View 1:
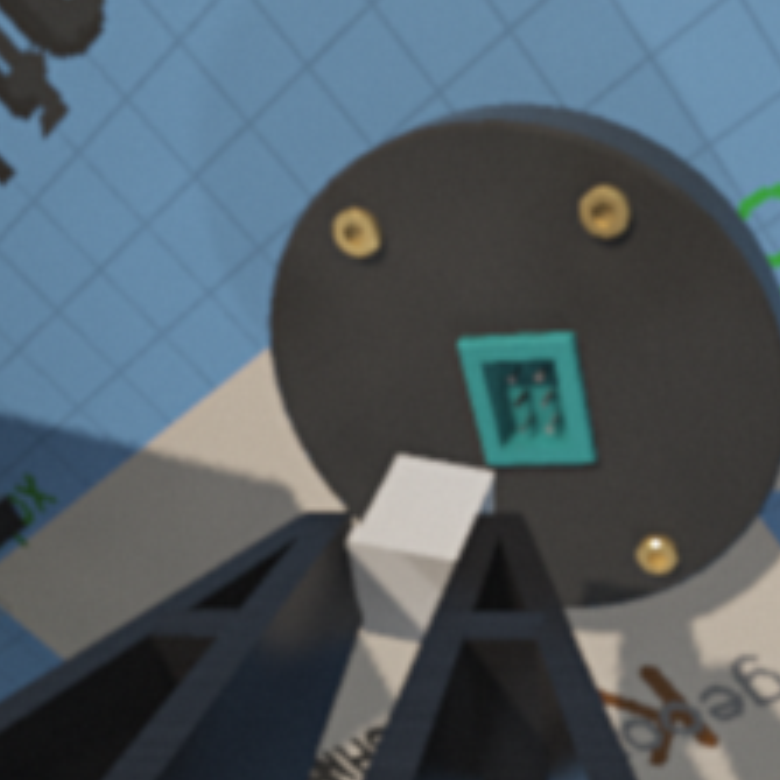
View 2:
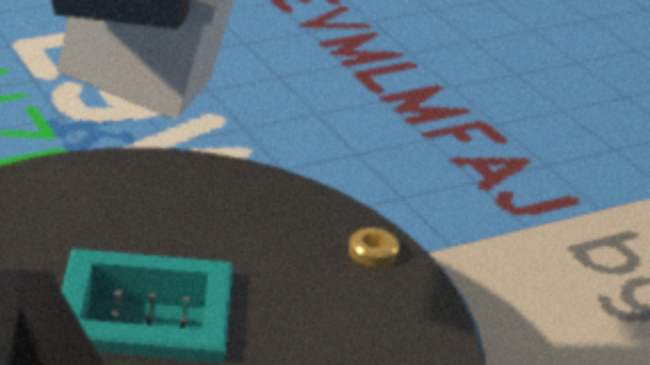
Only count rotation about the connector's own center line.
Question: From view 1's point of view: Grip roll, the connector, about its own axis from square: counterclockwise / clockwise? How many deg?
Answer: 6 degrees clockwise
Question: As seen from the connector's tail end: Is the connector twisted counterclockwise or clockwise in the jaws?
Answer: Clockwise
